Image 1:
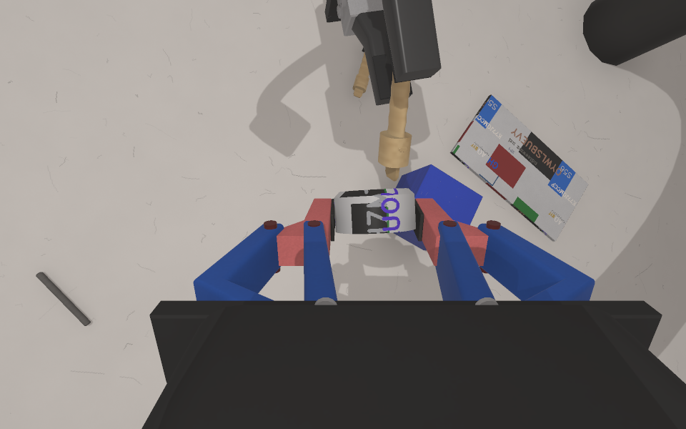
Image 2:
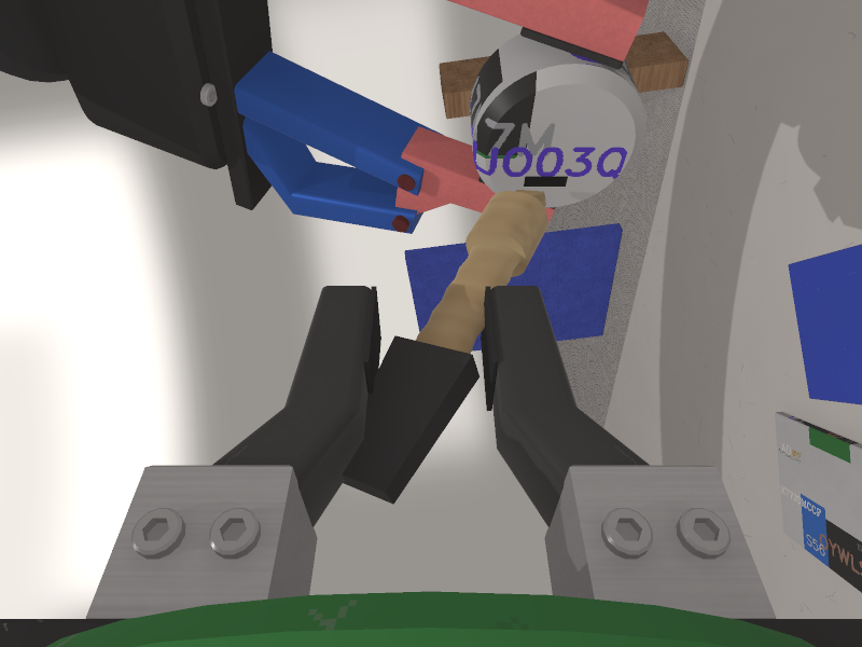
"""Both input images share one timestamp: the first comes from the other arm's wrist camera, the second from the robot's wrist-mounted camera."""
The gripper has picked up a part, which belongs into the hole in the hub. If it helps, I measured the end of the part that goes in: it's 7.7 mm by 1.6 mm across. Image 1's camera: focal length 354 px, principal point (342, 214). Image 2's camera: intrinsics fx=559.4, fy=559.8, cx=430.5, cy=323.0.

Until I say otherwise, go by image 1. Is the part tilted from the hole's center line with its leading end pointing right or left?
left
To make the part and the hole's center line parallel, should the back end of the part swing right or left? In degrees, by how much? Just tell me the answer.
8° left
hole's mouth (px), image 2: (545, 181)
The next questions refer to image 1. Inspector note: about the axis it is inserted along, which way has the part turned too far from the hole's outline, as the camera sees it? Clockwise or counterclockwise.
counterclockwise
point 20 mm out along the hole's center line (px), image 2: (558, 252)
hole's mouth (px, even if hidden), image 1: (391, 189)
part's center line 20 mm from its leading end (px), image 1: (396, 130)
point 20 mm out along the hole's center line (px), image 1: (388, 141)
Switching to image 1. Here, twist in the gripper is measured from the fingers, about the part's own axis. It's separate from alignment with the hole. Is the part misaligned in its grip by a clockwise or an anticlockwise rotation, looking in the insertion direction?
Anticlockwise
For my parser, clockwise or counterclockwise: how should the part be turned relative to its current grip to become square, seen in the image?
clockwise
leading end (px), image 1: (391, 178)
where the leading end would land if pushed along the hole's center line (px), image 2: (528, 178)
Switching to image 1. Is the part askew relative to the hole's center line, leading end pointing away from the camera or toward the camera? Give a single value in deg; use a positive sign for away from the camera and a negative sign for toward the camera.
+26
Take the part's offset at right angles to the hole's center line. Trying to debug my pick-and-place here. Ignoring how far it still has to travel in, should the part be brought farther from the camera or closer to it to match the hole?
Farther
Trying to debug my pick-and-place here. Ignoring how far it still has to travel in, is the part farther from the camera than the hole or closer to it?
Closer
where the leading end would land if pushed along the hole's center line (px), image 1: (391, 189)
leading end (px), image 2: (531, 192)
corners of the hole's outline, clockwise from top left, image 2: (525, 176), (568, 176), (565, 186), (523, 186)
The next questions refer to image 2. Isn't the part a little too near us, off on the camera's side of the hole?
Yes
